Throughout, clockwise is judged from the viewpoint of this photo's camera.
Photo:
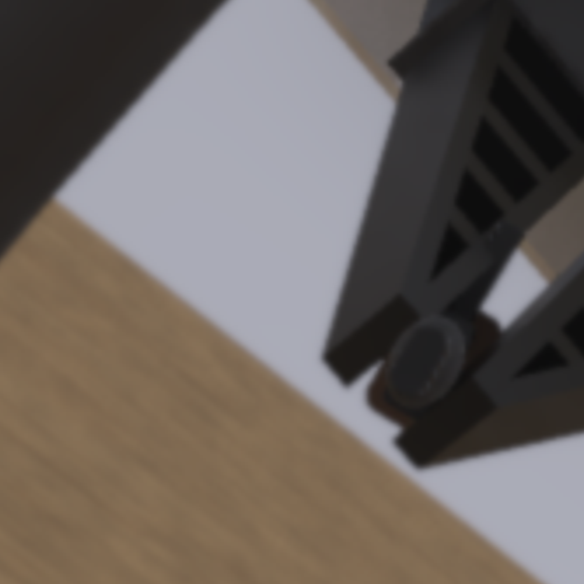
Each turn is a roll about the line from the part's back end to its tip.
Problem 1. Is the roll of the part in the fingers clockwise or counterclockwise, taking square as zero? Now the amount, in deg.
Counterclockwise, 18.2°
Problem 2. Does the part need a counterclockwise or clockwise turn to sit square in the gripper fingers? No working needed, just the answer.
Clockwise
